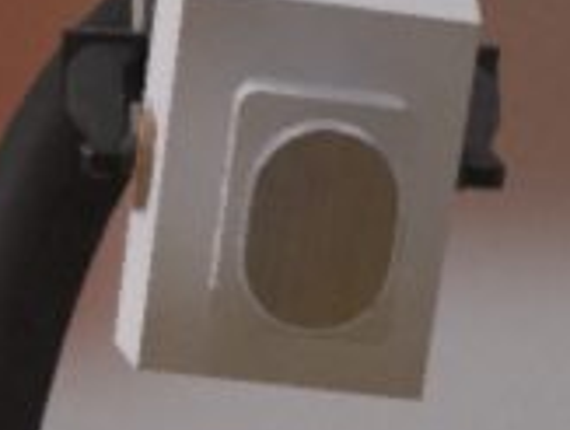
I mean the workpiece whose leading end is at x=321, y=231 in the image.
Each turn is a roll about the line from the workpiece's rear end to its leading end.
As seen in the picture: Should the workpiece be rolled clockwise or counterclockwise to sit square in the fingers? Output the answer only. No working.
counterclockwise
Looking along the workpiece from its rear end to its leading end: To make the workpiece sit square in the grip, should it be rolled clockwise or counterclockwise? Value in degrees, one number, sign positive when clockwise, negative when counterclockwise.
6
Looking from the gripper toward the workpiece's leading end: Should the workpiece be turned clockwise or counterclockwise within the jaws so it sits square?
clockwise
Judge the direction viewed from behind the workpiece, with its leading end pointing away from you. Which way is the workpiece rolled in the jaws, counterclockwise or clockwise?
counterclockwise
